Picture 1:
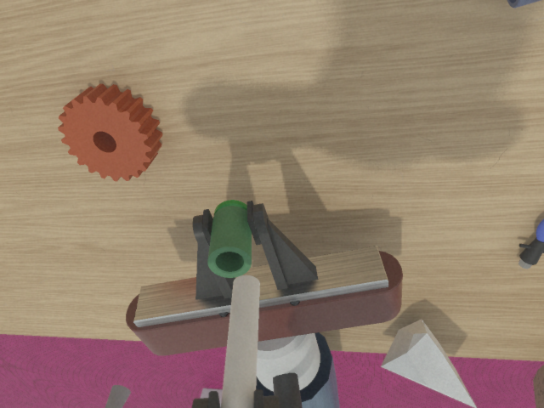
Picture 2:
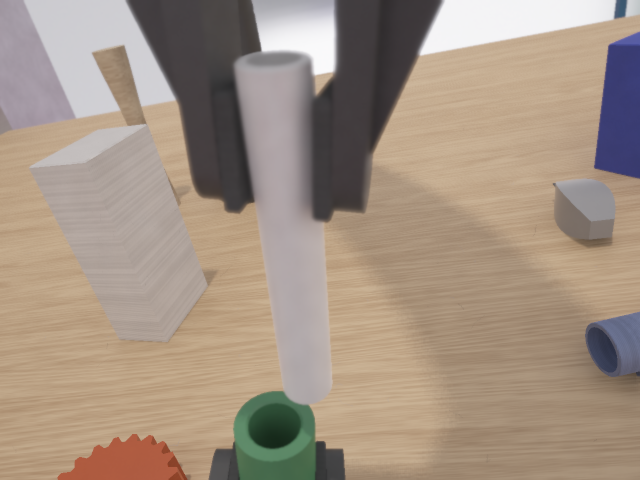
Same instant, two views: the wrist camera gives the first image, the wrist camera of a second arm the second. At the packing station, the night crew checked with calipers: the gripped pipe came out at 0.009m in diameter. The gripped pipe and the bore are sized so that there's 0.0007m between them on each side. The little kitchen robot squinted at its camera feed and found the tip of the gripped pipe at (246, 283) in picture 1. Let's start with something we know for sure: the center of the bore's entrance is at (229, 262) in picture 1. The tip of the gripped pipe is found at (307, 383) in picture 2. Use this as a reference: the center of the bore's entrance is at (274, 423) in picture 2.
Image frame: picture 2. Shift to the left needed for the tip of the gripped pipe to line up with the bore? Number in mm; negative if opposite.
6.5

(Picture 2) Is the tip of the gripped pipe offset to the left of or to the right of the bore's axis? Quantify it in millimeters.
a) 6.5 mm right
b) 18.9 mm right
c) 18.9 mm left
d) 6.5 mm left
a

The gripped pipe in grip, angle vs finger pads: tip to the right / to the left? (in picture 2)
right

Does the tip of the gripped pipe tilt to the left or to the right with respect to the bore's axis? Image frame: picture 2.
right

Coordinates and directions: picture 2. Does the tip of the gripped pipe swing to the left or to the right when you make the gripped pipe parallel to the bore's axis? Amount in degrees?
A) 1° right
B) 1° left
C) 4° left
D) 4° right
C

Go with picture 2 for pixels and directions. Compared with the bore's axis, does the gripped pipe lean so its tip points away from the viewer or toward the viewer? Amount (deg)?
away, 3°

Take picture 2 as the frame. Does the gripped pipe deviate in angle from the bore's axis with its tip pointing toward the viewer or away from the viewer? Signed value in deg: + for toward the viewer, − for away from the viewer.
-3
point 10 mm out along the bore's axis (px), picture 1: (228, 283)
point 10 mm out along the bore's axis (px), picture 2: (272, 387)
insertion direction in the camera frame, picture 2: [0.00, 0.86, 0.51]
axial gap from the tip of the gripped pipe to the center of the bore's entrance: 11.2 mm
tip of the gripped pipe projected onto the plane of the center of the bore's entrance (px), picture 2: (308, 423)
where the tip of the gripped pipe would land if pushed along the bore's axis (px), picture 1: (247, 259)

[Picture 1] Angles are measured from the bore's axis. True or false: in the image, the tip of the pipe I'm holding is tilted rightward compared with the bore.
True

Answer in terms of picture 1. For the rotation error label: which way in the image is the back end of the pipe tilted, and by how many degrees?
Left, 2°
